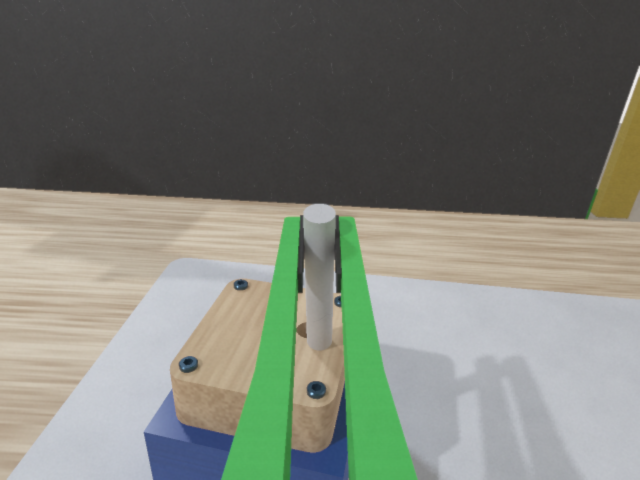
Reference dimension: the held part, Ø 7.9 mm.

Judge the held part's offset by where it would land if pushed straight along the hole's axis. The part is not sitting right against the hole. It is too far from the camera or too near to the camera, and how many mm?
Too near to the camera, by 5.7 mm.
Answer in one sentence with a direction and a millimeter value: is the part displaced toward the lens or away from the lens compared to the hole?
It is displaced 5.7 mm toward the lens.
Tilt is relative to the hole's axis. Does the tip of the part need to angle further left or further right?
Further left
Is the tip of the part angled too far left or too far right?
Too far right
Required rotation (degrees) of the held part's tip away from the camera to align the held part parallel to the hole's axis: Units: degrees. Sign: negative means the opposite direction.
-12
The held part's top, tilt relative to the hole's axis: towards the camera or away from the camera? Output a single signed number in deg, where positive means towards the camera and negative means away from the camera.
12
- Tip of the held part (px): (319, 340)
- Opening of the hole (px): (308, 330)
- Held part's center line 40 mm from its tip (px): (319, 244)
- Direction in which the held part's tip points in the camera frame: [0.00, 0.77, 0.64]
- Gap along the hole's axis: 1.0 mm
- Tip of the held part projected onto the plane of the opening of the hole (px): (319, 342)
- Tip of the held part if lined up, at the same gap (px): (309, 327)
